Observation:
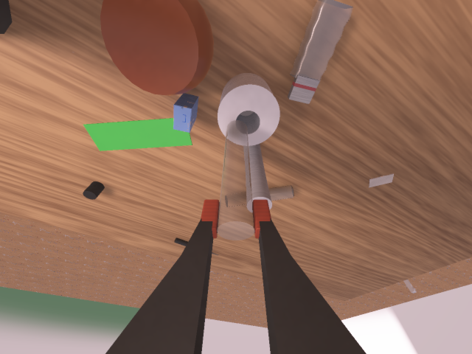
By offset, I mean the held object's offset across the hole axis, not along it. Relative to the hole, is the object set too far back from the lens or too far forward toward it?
Too far back from the lens, 6 mm.
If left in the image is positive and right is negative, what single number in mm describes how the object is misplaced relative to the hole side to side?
+12 mm
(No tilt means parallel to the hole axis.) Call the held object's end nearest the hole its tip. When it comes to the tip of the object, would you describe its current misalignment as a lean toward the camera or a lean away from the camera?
Toward
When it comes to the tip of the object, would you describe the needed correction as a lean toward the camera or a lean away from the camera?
Away
